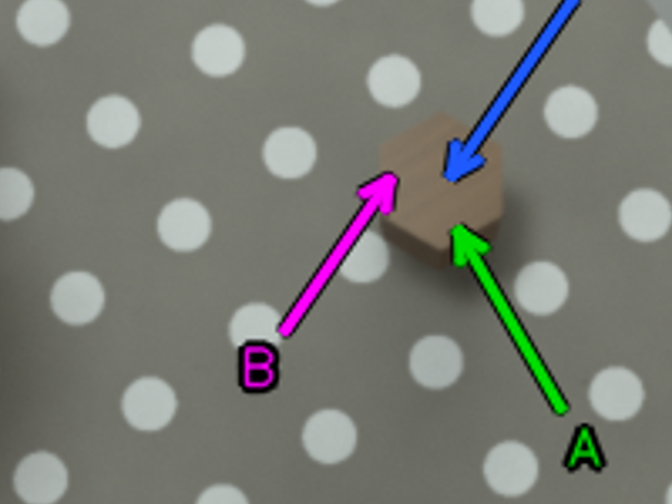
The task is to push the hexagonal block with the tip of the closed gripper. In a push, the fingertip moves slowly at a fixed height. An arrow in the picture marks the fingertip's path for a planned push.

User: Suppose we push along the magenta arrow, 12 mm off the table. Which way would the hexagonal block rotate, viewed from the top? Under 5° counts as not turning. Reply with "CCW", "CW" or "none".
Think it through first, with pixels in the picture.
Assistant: The push goes from (284, 330) to (389, 179).
In the picture, it goes mostly up.
The center of mass is at (439, 192). Projected to the push's height, it's at (439, 198).
The push's line passes left of the center of mass.
Pushing up, left of the center of mass, turns it clockwise.
Answer: CW
